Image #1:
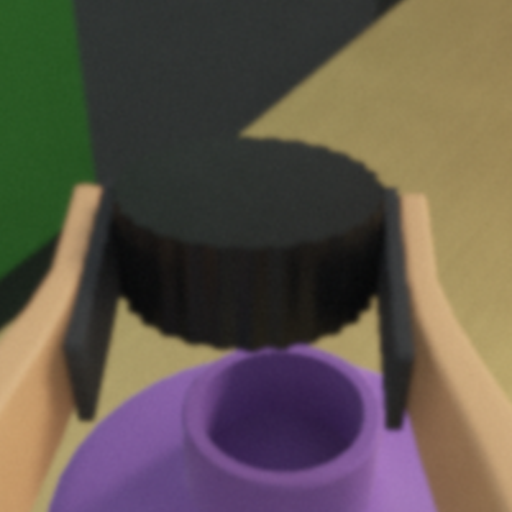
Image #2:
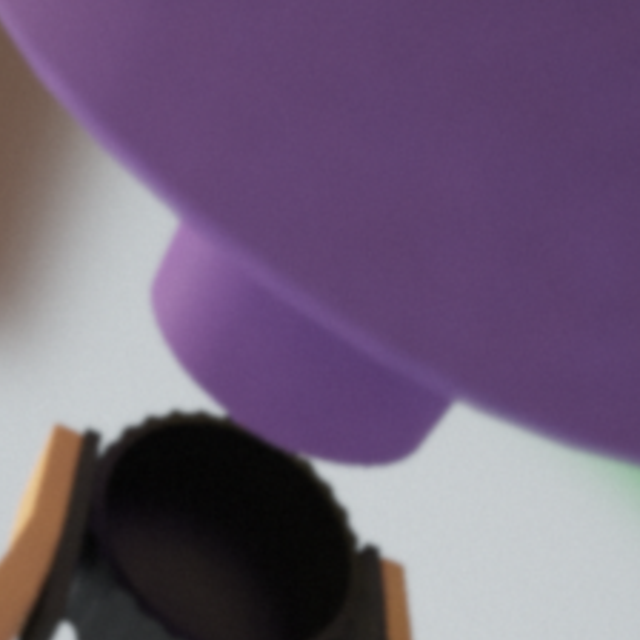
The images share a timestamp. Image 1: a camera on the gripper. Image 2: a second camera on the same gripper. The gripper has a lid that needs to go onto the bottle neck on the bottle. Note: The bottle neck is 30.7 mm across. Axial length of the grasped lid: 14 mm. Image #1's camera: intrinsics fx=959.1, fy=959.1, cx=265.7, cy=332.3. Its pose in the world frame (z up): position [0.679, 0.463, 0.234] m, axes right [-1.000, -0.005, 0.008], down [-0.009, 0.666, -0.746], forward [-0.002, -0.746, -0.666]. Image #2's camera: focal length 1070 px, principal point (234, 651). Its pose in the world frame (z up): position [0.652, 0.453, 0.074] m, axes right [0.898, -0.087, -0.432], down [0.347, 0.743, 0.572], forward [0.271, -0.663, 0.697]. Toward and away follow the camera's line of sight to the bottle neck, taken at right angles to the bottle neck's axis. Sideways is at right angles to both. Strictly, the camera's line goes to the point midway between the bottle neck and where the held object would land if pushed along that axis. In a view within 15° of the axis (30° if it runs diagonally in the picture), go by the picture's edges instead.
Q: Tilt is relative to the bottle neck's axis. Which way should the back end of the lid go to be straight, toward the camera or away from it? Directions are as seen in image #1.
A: Toward the camera, by 9°.
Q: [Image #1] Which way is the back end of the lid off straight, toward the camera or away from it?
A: Away from the camera, by 9°.
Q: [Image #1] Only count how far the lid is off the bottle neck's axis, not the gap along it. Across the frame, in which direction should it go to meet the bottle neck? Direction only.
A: right
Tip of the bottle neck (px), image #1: (282, 408)
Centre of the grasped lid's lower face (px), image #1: (248, 281)
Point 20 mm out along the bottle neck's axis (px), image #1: (285, 307)
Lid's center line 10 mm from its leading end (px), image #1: (249, 214)
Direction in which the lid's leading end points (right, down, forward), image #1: [-0.01, 0.84, 0.54]
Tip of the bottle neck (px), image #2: (293, 355)
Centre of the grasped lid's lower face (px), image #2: (233, 531)
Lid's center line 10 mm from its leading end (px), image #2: (199, 575)
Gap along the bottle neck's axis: 24.1 mm
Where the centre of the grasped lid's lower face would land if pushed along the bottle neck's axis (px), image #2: (338, 373)
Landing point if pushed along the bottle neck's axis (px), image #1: (249, 405)
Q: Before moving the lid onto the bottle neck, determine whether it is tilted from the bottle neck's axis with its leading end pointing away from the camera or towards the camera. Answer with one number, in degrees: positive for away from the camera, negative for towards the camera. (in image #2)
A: -9
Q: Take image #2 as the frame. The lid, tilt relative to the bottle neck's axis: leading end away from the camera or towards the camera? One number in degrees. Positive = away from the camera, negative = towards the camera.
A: -9
